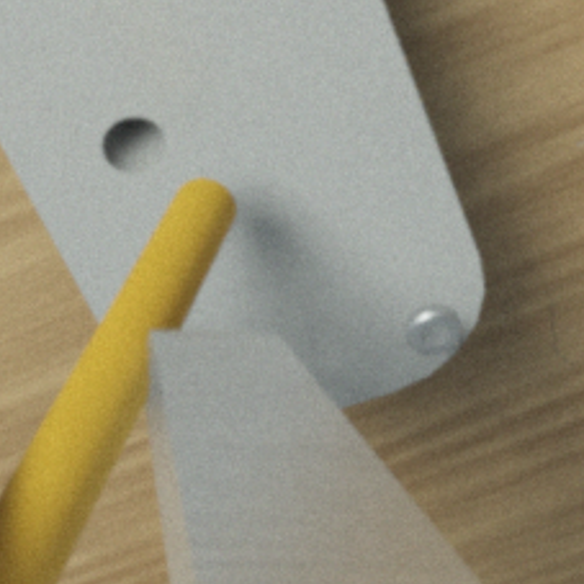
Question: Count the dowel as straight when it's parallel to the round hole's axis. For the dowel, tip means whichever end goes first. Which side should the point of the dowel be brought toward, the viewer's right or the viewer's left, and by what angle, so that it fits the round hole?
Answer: The viewer's left, 15°
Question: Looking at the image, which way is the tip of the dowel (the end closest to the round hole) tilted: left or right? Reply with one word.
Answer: right
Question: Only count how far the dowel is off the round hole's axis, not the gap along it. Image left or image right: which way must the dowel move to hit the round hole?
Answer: Image left
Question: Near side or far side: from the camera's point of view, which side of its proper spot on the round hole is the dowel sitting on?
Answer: Far side
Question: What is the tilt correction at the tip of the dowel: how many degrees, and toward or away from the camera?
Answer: 9° toward the camera
